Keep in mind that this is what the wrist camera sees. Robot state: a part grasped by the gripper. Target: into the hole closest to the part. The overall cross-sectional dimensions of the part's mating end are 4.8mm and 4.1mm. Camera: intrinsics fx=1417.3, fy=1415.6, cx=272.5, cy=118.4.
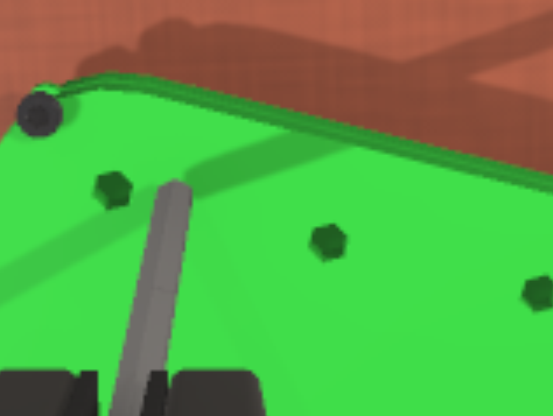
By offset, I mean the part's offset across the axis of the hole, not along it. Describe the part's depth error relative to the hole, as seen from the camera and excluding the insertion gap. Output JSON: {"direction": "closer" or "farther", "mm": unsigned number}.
{"direction": "closer", "mm": 2.3}

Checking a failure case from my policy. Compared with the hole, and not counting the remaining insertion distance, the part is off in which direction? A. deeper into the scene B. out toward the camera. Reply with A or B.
B

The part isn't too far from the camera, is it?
No, it isn't.

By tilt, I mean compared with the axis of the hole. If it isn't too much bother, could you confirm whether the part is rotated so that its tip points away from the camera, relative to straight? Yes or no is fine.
No

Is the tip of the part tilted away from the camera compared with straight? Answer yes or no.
no

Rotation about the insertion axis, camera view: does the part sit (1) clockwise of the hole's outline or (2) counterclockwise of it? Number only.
2

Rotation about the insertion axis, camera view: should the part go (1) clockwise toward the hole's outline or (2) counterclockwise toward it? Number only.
1

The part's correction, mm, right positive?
-7.4 mm
